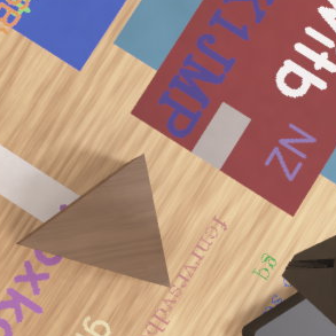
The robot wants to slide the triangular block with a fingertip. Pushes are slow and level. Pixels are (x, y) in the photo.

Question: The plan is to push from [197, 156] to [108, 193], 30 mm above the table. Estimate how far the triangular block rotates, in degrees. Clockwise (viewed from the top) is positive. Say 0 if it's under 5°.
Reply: -34
